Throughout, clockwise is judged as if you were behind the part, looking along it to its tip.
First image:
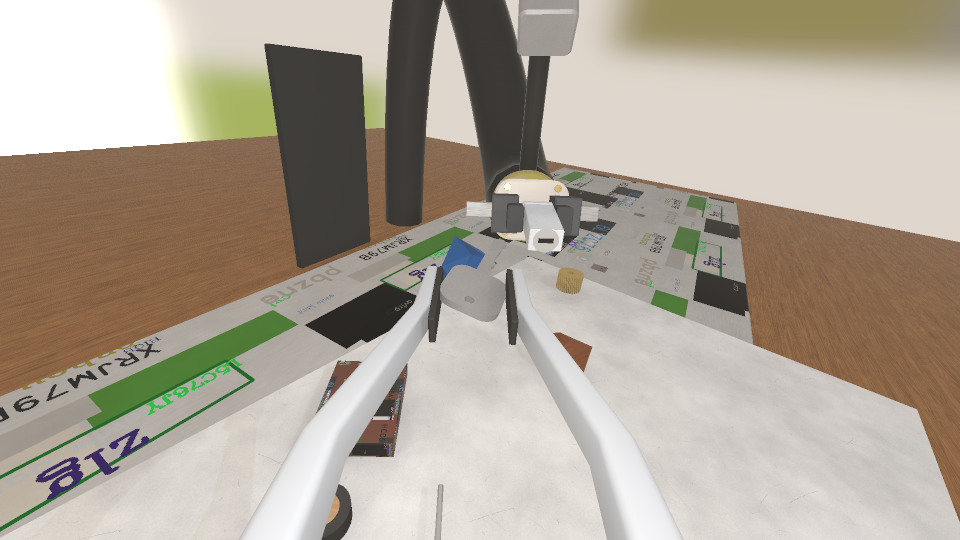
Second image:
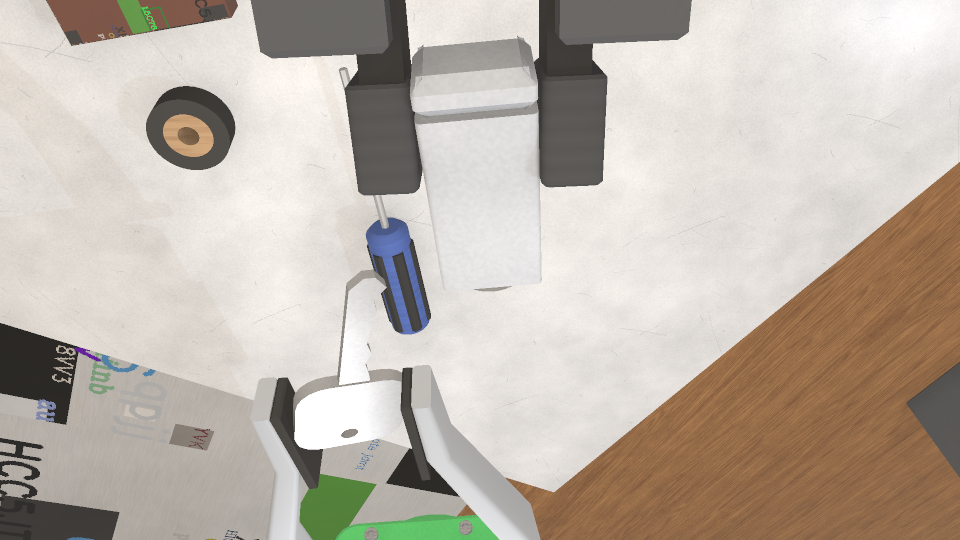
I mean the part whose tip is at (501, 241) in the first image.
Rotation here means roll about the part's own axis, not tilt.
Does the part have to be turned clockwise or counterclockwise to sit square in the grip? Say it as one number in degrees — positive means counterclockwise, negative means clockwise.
15.9

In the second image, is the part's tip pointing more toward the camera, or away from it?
toward

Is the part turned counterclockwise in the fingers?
no
